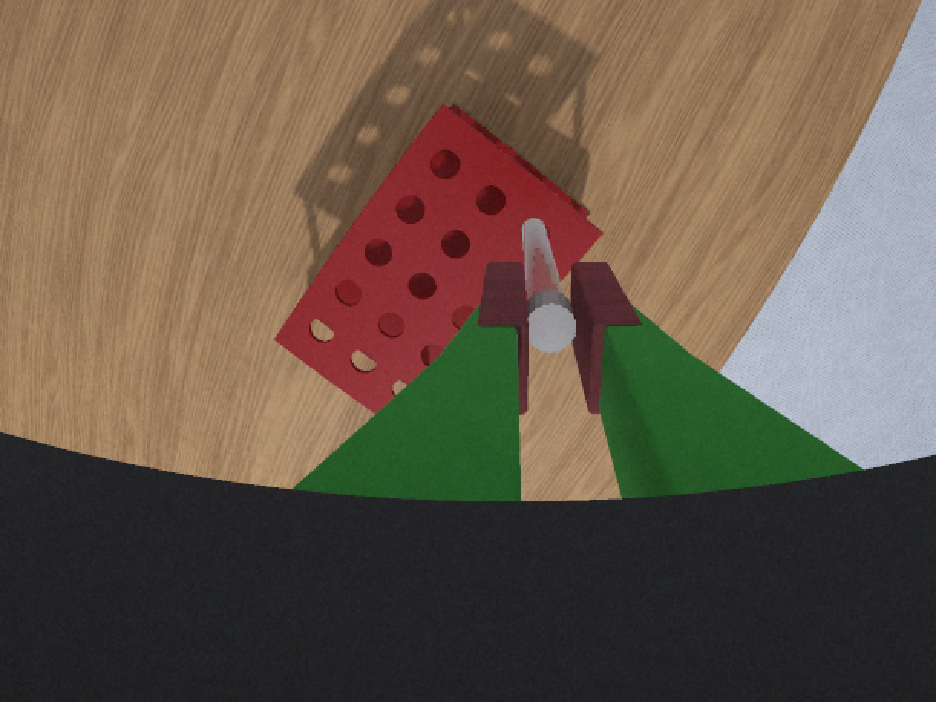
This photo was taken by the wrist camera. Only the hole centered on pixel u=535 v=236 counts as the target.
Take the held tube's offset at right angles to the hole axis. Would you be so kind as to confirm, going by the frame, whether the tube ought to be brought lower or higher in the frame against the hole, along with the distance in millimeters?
Lower, 9.4 mm

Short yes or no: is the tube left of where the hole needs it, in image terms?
Yes

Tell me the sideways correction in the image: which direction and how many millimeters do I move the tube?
Right, 2.0 mm

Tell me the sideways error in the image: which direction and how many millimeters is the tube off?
Left, 2.0 mm
